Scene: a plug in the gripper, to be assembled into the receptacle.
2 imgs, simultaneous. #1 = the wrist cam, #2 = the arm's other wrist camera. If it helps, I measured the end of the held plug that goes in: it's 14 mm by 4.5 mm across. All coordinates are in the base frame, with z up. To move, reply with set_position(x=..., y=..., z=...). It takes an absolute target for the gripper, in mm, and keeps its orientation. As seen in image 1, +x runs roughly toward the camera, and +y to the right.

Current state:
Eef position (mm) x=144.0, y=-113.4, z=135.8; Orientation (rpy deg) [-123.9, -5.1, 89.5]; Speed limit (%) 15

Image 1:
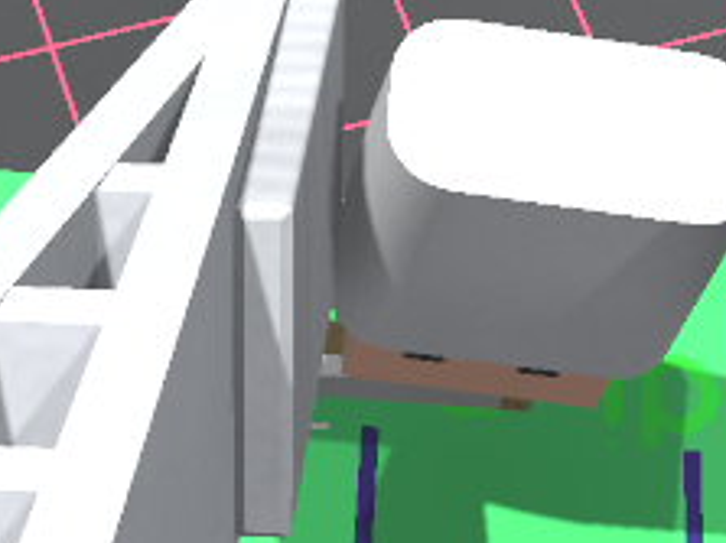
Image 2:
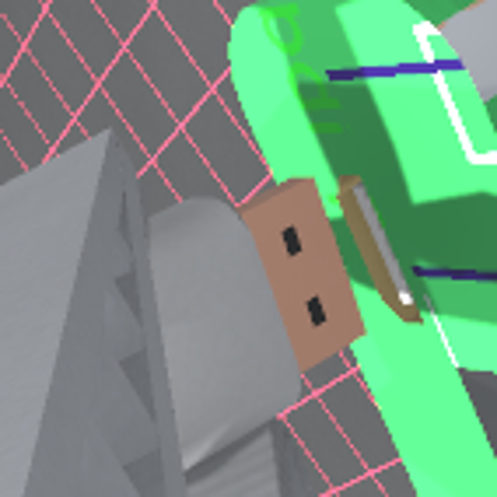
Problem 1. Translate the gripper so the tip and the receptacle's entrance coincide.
set_position(x=141.6, y=-116.5, z=129.8)
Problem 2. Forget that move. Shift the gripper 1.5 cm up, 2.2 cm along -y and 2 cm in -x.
set_position(x=124.0, y=-135.4, z=150.8)
